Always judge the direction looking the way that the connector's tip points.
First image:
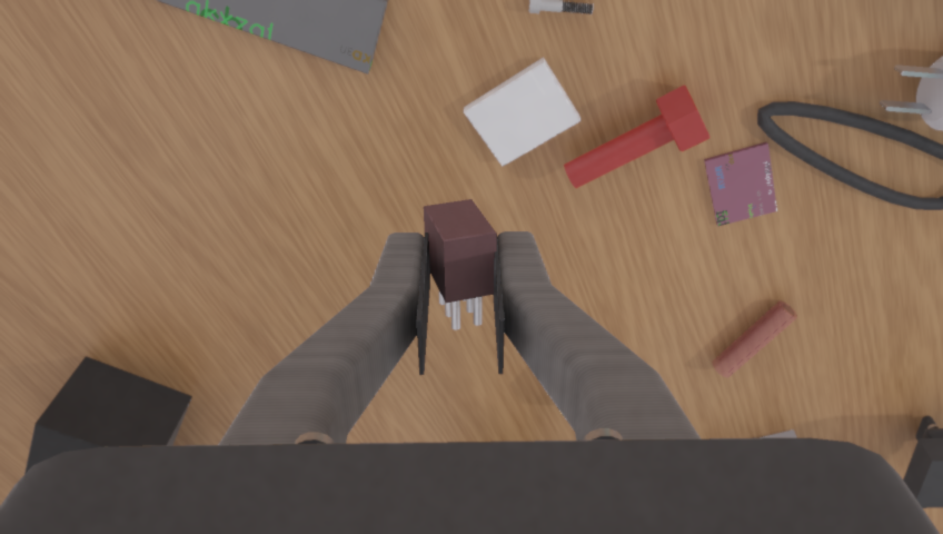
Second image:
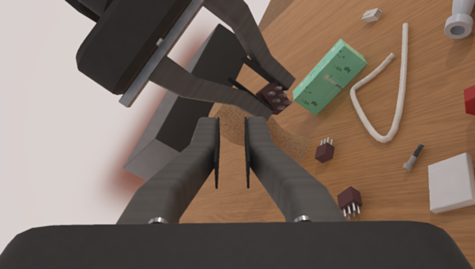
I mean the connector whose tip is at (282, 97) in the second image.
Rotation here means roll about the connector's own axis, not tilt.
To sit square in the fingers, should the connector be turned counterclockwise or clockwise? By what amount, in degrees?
17° clockwise
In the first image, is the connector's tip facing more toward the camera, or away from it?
away
